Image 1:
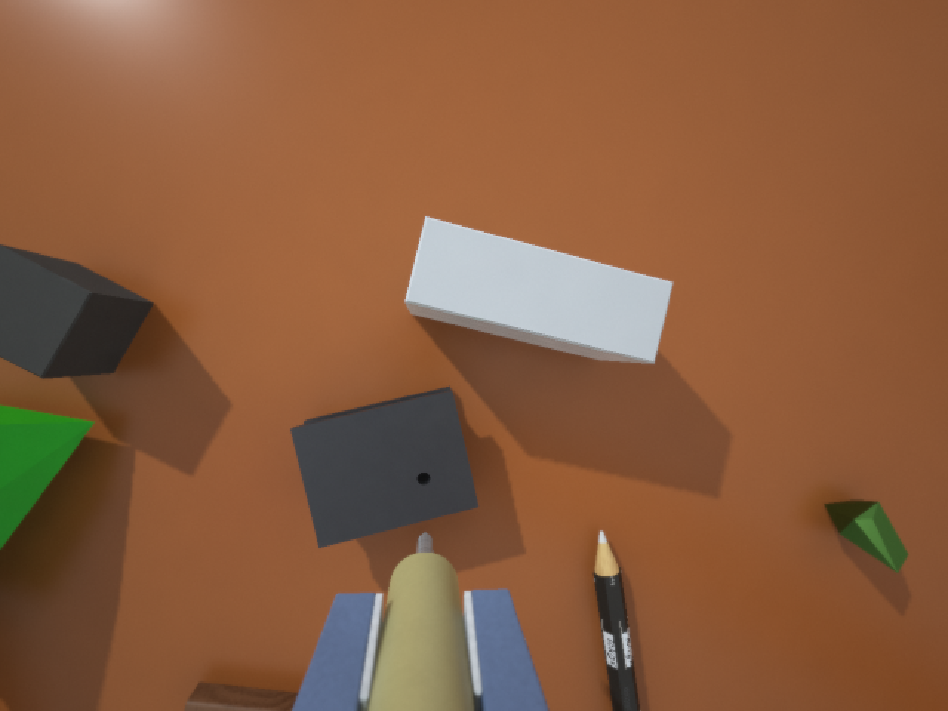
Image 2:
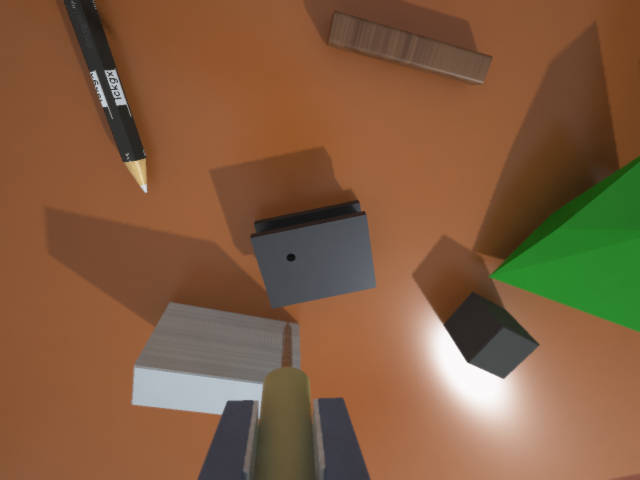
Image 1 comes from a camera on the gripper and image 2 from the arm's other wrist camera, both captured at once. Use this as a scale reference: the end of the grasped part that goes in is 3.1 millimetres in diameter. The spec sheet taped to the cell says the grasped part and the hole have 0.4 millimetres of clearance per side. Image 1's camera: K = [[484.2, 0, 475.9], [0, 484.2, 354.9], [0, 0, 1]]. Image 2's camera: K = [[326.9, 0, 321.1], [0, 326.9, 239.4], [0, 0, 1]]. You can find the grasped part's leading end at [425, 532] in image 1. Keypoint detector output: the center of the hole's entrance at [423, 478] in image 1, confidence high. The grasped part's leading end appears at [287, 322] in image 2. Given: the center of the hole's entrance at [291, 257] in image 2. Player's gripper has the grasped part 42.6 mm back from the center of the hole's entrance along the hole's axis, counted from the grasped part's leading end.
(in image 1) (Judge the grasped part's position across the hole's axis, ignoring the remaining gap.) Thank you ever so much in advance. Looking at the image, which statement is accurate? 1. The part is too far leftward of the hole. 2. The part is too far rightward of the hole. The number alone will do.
2
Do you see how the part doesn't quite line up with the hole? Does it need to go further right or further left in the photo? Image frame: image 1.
It needs to go further left.
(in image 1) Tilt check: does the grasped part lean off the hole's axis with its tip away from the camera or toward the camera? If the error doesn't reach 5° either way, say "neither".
neither
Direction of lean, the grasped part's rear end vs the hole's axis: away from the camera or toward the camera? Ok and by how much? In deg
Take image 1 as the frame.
0.0°
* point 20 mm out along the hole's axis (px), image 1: [422, 499]
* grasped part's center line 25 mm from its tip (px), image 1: [424, 591]
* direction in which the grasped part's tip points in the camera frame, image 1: [-0.10, -0.01, 1.00]
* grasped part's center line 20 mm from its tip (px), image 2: [286, 373]
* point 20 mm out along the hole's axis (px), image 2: [290, 283]
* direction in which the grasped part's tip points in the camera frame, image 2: [-0.08, -0.42, 0.90]
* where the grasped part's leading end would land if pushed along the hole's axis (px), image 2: [289, 257]
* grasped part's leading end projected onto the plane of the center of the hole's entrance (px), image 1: [426, 479]
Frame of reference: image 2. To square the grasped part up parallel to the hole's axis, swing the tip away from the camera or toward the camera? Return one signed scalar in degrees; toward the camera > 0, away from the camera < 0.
0.0
